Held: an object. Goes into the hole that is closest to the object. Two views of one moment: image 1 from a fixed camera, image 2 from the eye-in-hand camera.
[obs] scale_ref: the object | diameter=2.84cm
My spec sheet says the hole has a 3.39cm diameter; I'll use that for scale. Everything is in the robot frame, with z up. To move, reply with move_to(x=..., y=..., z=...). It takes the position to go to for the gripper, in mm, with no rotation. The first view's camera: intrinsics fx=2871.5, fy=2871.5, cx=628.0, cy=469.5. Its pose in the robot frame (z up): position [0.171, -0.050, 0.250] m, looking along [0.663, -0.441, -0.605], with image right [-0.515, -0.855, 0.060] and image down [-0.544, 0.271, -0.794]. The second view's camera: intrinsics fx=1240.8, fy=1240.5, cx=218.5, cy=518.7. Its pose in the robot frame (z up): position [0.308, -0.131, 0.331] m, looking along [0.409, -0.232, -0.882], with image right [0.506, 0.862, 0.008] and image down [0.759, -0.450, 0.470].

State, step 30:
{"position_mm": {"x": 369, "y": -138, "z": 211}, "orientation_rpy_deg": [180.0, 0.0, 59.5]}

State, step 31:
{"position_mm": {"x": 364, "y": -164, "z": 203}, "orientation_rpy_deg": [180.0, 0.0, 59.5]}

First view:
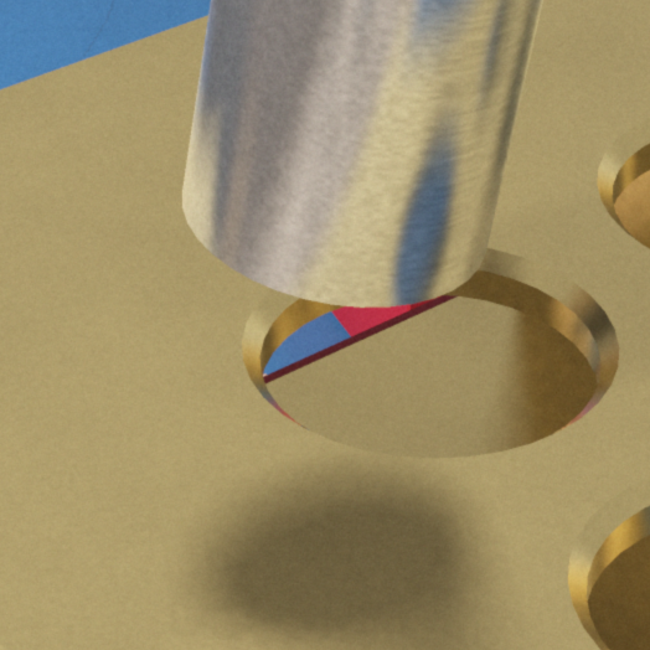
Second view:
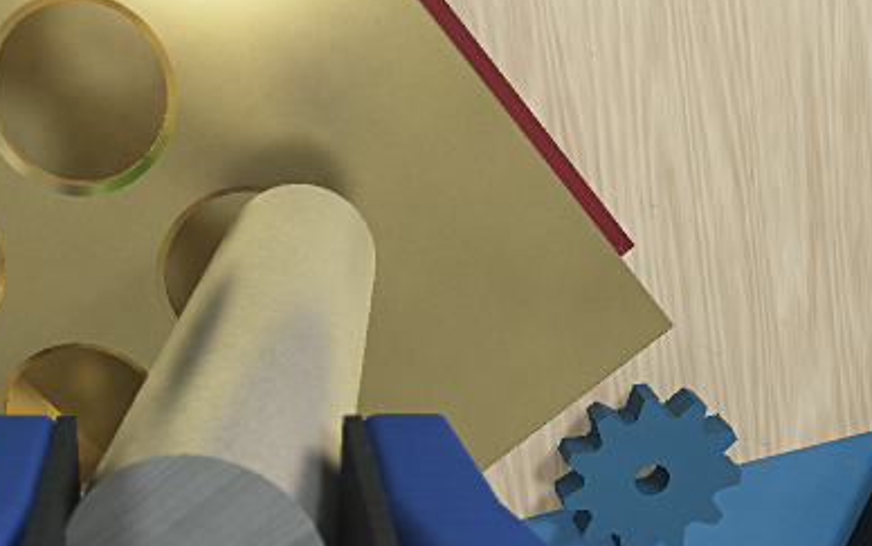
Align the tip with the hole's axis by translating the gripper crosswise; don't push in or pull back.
move_to(x=368, y=-176, z=203)
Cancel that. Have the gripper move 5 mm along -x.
move_to(x=359, y=-164, z=203)
